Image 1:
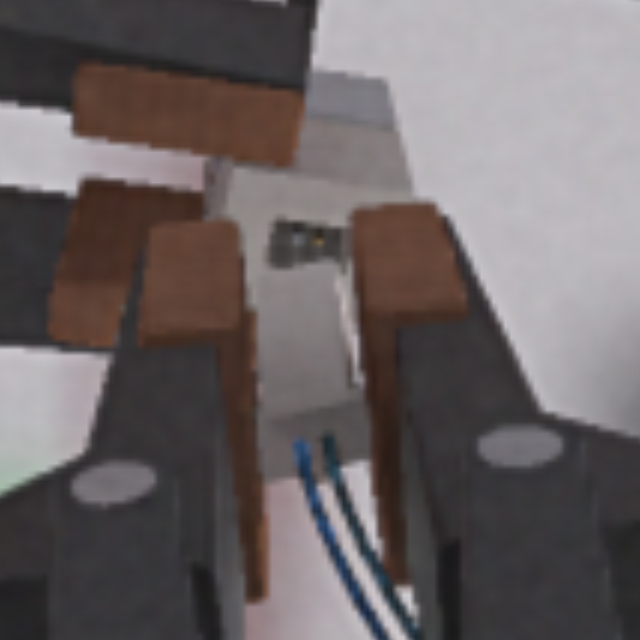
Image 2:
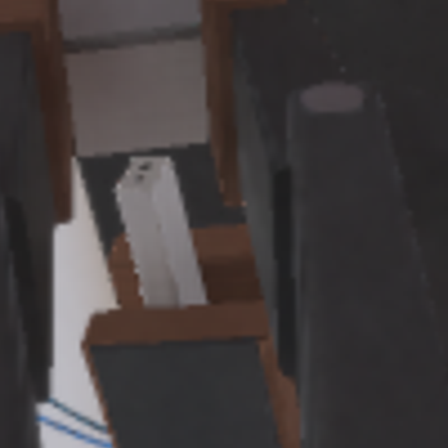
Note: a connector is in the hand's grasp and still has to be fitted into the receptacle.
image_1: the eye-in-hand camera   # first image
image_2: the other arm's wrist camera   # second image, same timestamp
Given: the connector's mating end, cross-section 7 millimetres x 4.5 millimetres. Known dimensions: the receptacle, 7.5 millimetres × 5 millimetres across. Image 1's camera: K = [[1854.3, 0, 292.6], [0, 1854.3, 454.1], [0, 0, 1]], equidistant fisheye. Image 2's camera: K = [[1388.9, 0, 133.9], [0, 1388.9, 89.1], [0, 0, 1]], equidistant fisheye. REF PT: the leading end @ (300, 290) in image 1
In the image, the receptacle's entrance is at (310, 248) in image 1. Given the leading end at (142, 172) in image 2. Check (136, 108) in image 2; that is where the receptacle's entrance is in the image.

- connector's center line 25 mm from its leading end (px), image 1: (312, 420)
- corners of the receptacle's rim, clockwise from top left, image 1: (273, 217), (357, 229), (345, 278), (263, 266)
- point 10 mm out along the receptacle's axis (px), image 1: (318, 306)
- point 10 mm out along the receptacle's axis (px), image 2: (143, 183)
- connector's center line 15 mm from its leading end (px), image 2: (170, 278)
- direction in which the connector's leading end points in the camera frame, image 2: [-0.22, -0.85, -0.47]
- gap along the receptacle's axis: 8 mm
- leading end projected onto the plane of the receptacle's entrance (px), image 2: (136, 115)
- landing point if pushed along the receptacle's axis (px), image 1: (295, 246)
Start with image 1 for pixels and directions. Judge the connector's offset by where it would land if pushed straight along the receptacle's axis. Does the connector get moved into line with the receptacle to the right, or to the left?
right
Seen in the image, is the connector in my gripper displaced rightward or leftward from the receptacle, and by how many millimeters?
Leftward, 1 mm
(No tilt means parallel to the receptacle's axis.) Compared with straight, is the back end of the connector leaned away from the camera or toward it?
Toward the camera
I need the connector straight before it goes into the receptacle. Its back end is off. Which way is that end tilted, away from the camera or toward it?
Toward the camera.
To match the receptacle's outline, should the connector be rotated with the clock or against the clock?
with
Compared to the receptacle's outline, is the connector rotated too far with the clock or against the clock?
against
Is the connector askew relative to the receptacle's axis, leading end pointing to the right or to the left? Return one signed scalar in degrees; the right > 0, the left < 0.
0.6
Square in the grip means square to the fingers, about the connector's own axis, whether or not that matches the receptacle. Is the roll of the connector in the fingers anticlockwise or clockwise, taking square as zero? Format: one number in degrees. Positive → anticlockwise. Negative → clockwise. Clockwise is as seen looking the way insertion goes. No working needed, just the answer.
8.9
